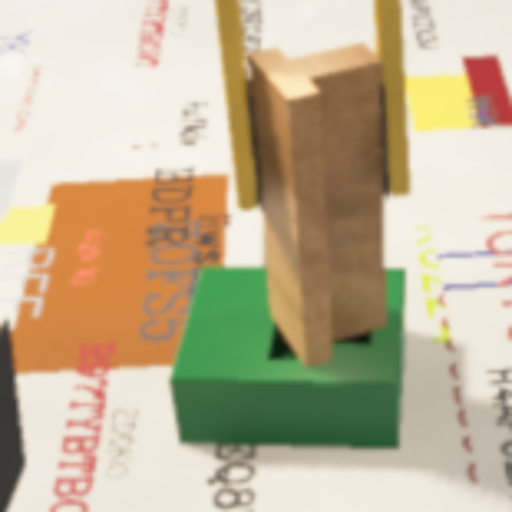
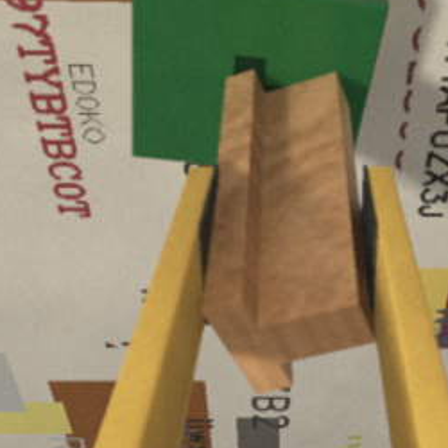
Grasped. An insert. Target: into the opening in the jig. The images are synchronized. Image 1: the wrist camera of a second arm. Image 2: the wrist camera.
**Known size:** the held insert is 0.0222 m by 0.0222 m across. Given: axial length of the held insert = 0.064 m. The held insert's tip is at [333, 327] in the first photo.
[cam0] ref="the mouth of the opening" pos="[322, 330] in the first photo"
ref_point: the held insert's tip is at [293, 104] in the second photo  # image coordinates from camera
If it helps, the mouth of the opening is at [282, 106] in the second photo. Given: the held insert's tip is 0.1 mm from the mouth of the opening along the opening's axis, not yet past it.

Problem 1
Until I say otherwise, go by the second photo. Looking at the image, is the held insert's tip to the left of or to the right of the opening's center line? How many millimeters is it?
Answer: 2 mm right
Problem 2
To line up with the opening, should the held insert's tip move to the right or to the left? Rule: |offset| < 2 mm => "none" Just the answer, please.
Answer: left
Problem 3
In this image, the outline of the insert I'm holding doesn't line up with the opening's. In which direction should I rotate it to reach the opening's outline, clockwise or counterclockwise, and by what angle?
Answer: Clockwise, 27.6°.
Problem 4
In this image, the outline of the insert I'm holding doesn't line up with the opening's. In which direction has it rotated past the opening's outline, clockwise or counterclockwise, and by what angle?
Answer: Counterclockwise, 27.6°.
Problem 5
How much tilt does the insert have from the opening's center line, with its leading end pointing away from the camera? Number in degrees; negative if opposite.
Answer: 0.0
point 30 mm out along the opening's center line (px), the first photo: [316, 217]
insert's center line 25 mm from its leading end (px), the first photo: [328, 234]
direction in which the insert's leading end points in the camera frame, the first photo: [0.05, 0.76, 0.65]
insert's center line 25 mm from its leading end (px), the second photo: [295, 177]
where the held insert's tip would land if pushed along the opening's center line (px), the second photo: [293, 104]
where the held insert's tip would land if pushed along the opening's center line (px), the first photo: [333, 328]
